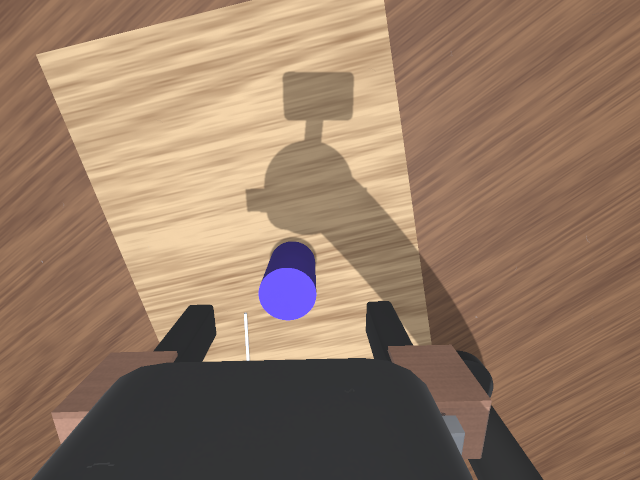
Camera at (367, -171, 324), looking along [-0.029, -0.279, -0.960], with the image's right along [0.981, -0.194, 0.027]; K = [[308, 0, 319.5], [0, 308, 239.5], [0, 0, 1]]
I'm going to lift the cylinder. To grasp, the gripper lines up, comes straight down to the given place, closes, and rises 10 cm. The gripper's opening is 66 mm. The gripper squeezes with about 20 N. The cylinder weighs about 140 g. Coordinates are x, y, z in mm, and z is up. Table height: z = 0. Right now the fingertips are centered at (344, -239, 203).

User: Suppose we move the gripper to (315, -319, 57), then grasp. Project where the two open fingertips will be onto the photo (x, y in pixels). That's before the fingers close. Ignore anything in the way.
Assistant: (255, 317) and (323, 316)

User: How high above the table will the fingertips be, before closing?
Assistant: 57 mm

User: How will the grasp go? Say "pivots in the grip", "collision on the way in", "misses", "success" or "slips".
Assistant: misses

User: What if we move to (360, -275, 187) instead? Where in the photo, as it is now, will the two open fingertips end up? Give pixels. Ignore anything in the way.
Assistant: (275, 358) and (402, 355)

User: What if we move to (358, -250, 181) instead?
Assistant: (261, 310) and (389, 308)

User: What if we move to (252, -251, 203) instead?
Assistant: (29, 380) and (175, 376)

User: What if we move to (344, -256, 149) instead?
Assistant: (249, 297) and (355, 295)
